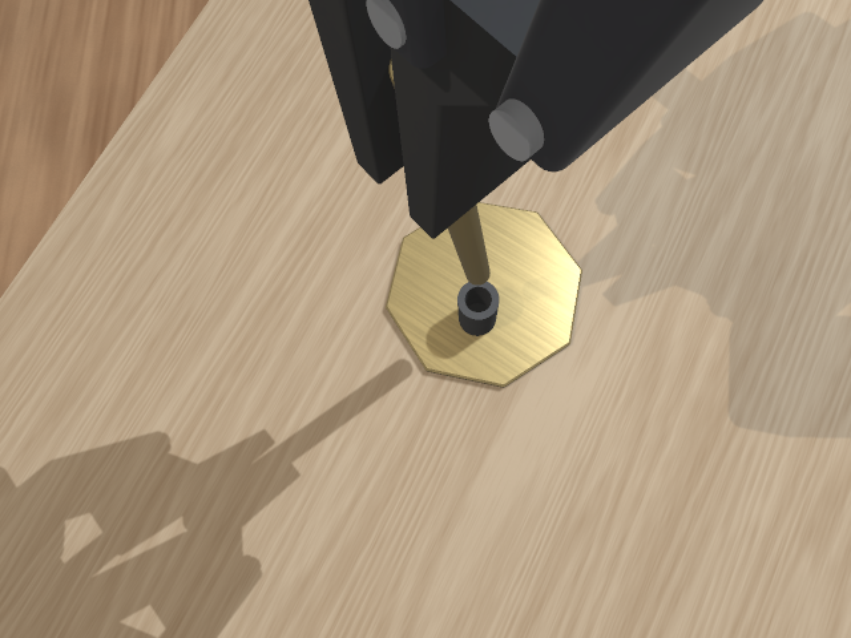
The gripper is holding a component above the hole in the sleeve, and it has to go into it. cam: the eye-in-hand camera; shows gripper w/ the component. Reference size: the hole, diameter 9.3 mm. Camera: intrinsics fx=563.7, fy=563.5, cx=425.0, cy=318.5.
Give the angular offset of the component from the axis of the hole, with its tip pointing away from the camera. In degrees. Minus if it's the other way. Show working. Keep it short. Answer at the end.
If it were straight, the component would be seen about 20° from end-on
It's seen about 15° from end-on
Its back end leans 20 - 15 = 5° closer to the camera, so its tip points farther from the camera
Answer: +5

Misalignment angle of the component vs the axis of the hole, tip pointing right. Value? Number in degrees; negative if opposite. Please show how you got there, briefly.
Tip at (477, 273)
30 mm back along its center line: (469, 243)
If it were straight, that would be at (479, 233)
The difference has a component of 9.8 px left
At about 3.99 px/mm, that's 9.8 / 3.99 = 2.5 mm
Its back end leans asin(2.5 / 30) = 5° that way, so its tip points right
Answer: +5

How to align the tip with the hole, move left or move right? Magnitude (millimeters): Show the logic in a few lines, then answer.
Tip at (477, 273), hole at (478, 299)
Gap along the axis ≈ 25.5 mm
Pushed straight in, it lands at (476, 297)
Its miss has a component of 1.6 px left
Scale that way ≈ 2.9 px/mm
Offset = 1.6 / 2.9 = 0.6 mm
Answer: right, 0.6 mm

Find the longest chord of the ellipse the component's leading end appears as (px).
25 px

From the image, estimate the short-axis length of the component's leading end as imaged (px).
24 px

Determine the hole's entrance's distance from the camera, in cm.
19.6 cm

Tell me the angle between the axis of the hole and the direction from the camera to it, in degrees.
17 degrees

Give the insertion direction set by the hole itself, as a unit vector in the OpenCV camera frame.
[0.07, 0.26, 0.96]
